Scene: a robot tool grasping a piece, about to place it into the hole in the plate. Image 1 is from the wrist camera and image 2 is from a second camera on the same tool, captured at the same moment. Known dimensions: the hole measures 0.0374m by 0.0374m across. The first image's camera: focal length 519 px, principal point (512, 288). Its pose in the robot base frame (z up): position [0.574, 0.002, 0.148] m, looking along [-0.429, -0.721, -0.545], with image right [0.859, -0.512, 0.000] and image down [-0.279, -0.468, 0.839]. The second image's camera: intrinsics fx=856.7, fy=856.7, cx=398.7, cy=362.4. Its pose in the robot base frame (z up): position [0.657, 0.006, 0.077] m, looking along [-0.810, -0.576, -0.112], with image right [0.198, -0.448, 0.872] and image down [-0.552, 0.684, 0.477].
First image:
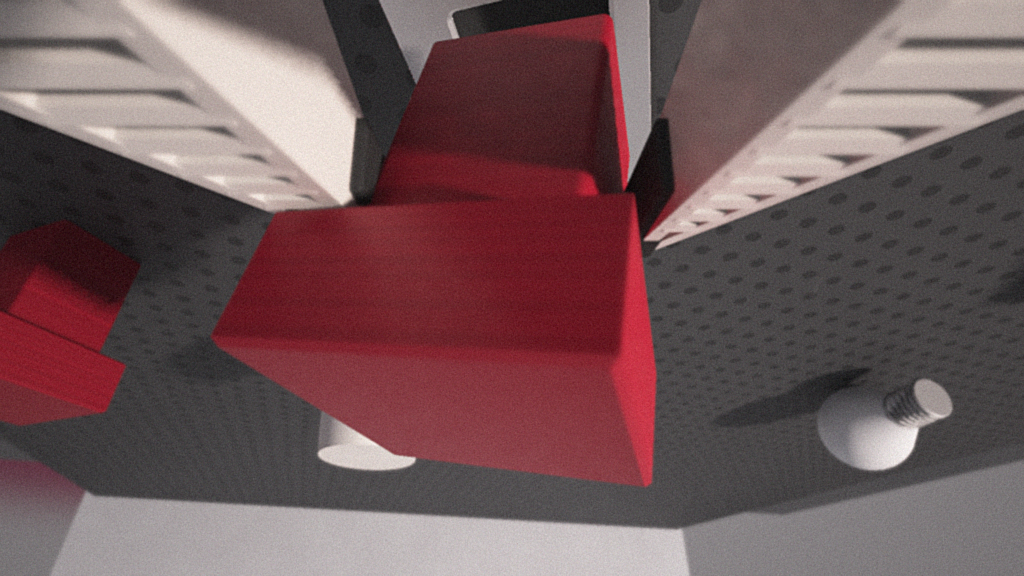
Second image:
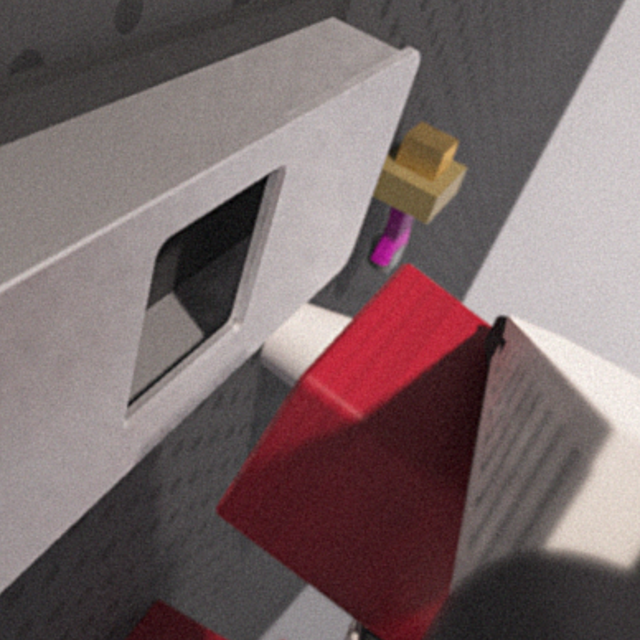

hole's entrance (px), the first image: (540, 67)
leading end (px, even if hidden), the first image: (538, 104)
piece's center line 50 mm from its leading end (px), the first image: (494, 295)
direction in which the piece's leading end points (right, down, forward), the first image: [0.18, -0.84, 0.50]
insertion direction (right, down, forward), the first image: [0.00, -0.84, 0.54]
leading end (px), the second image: (310, 384)
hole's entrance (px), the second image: (207, 293)
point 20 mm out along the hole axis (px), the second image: (307, 349)
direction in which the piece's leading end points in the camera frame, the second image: [-0.80, -0.60, 0.00]
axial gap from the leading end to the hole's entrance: 24.6 mm
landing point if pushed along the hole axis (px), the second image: (182, 312)
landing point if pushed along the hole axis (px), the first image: (535, 40)
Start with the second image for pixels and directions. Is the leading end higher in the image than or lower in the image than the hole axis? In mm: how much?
lower, 4.8 mm
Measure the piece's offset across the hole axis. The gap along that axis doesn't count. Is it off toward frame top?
No
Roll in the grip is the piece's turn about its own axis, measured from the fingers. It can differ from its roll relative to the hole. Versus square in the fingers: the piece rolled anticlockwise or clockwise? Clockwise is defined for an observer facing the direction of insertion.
anticlockwise
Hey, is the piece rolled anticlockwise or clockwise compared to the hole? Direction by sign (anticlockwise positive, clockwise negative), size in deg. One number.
+2.5
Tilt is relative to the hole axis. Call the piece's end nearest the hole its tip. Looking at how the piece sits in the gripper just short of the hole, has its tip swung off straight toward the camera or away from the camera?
Its tip has swung 6.6° toward the camera.
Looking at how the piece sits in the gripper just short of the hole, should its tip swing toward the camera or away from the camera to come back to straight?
Its tip should swing 6.6° away from the camera.
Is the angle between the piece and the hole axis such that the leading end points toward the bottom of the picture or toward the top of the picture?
up
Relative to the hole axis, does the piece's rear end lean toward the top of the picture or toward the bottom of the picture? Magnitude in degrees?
down, 8.2 degrees
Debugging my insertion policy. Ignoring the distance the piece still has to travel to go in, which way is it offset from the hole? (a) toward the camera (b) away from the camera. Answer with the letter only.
a
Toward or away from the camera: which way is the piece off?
Toward the camera
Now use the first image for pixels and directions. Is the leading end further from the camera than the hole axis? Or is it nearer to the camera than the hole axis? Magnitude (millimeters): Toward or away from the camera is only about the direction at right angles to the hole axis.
nearer, 7.6 mm
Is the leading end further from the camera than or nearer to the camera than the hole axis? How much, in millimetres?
nearer, 7.6 mm
